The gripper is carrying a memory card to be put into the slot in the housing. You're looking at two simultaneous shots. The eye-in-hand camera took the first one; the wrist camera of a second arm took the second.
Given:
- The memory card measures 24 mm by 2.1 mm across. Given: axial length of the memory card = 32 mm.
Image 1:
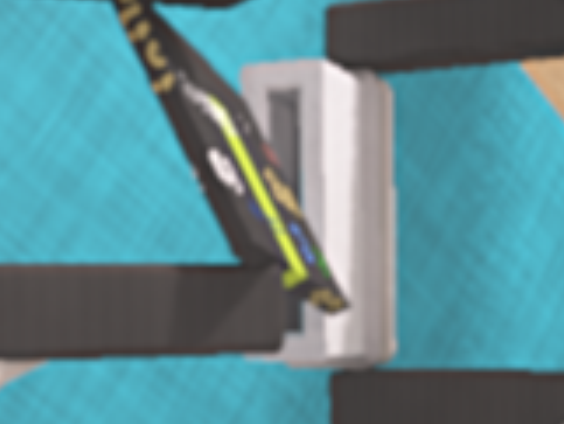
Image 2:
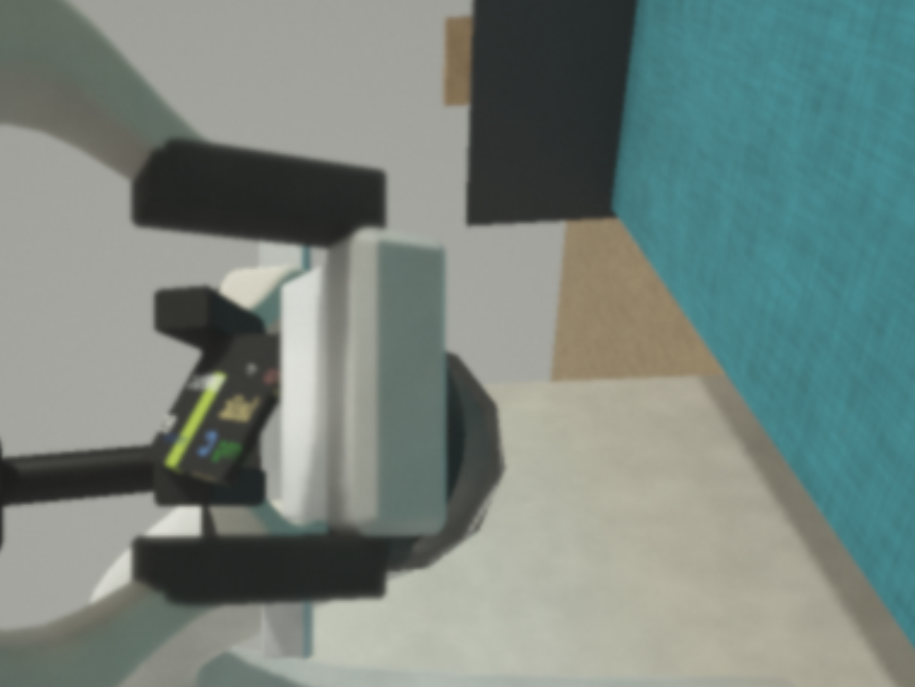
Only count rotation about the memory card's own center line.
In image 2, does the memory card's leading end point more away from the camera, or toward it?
Toward
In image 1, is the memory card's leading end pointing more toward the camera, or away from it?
Away
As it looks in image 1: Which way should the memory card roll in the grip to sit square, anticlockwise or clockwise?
Clockwise
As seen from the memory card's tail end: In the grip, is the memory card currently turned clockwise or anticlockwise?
Anticlockwise
